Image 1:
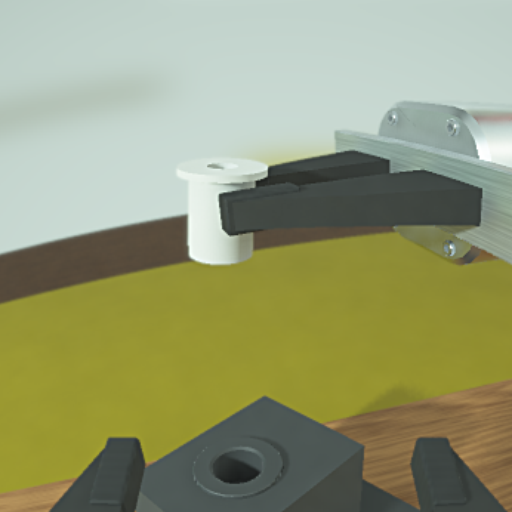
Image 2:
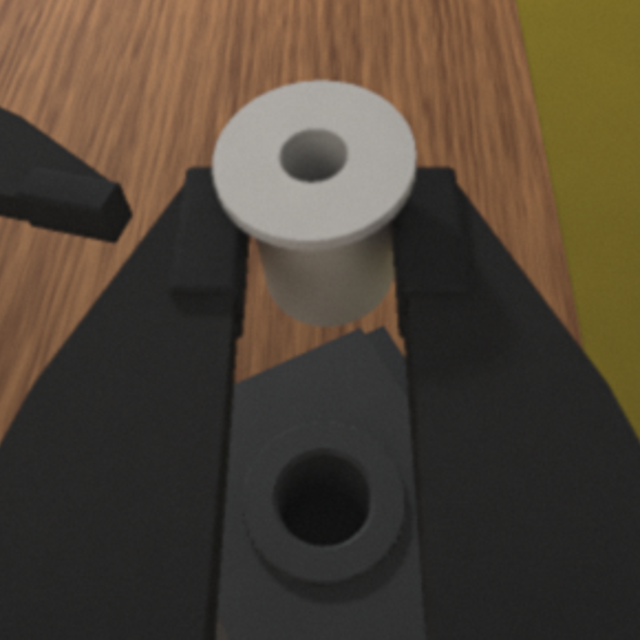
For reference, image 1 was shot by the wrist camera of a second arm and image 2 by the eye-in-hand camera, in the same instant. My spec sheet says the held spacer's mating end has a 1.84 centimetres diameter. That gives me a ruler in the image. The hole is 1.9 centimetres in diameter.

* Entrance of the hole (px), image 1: (237, 464)
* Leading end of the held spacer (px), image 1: (220, 252)
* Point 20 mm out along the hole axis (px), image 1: (232, 420)
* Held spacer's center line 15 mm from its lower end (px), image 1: (221, 203)
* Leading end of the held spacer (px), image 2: (329, 268)
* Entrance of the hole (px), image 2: (324, 496)
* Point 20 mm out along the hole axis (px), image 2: (324, 449)
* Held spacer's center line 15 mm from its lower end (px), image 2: (320, 207)
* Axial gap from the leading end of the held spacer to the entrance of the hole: 79.1 mm
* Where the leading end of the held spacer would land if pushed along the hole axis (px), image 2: (326, 508)
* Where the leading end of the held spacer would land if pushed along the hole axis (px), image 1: (243, 461)

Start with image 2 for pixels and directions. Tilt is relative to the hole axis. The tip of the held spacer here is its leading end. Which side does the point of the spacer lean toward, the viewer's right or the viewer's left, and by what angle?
The viewer's right, 5°

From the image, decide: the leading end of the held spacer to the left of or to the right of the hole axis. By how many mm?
0.6 mm right

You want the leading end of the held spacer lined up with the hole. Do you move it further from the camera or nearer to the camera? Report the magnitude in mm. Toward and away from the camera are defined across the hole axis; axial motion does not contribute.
2.4 mm further

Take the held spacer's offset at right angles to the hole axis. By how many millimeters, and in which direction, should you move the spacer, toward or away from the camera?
2.4 mm away from the camera

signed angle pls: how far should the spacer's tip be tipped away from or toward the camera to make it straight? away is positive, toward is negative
-5°

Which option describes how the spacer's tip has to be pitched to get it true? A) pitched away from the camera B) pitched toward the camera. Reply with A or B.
B
